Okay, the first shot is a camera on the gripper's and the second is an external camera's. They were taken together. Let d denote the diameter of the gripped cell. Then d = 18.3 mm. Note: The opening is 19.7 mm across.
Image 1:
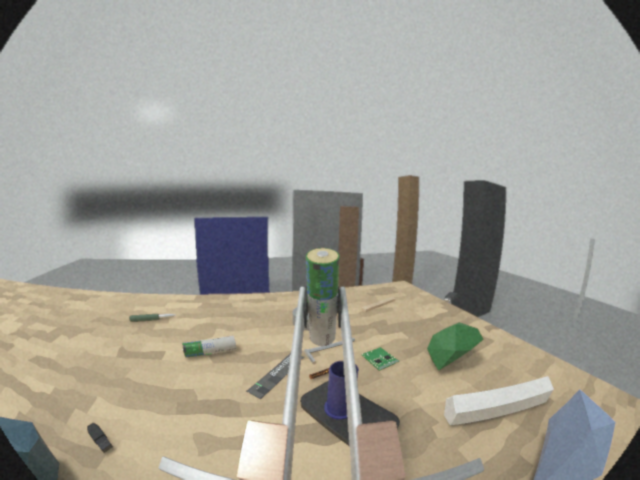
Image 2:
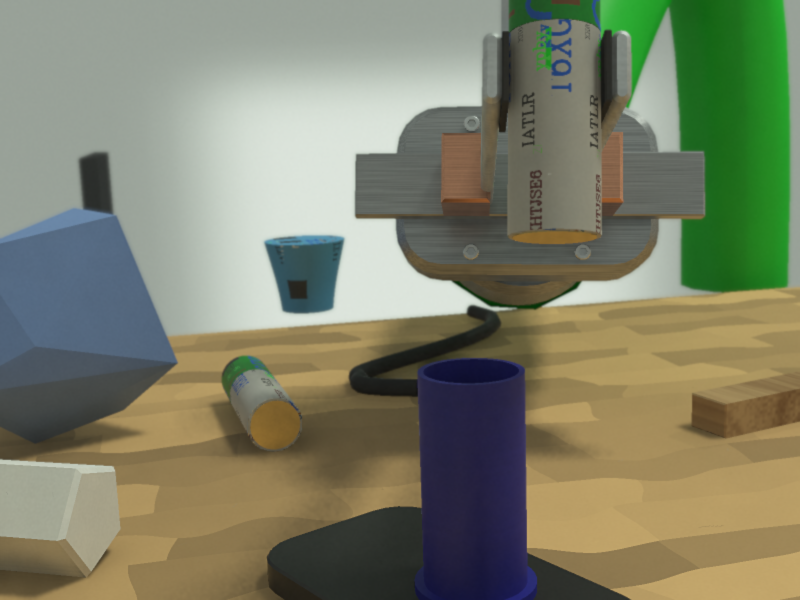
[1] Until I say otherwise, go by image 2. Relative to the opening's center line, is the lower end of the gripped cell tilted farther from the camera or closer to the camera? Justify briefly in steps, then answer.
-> If it were straight, the gripped cell would be seen about 83° from end-on
It's seen about 99° from end-on
Its rear end leans 99 - 83 = 16° farther from the camera, so its lower end points closer to the camera
So: closer
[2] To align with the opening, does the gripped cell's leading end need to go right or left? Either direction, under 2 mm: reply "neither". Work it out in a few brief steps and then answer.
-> Lower end at [554, 238], opening at [471, 370]
Gap along the axis ≈ 27.4 mm
Pushed straight in, it lands at [555, 373]
Its miss has a component of 84.0 px right
Scale that way ≈ 4.94 px/mm
Offset = 84.0 / 4.94 = 17.0 mm
So: left
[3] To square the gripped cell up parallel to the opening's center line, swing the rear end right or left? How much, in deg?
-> left, 1°
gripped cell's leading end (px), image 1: [322, 336]
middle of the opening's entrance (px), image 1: [344, 368]
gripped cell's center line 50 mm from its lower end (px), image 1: [322, 278]
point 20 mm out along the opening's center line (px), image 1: [346, 348]
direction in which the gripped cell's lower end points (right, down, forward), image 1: [0.00, 0.91, 0.41]
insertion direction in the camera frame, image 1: [-0.03, 0.99, 0.14]
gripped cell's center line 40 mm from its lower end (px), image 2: [554, 39]
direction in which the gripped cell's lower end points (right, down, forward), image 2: [-0.01, 1.00, -0.09]
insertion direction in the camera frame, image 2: [0.03, 0.98, 0.18]
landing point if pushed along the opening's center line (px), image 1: [321, 366]
